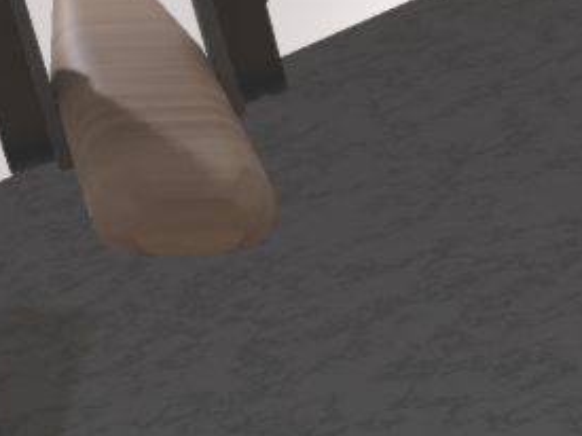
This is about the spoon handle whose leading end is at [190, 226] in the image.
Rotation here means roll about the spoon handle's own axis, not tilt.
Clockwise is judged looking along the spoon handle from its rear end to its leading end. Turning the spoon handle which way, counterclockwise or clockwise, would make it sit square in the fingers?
Clockwise
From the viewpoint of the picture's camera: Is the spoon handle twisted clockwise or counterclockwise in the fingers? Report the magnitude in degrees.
Clockwise, 16°
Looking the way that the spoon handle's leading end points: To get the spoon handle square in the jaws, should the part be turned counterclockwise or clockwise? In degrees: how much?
Clockwise, 16°
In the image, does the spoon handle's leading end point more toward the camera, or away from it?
Toward
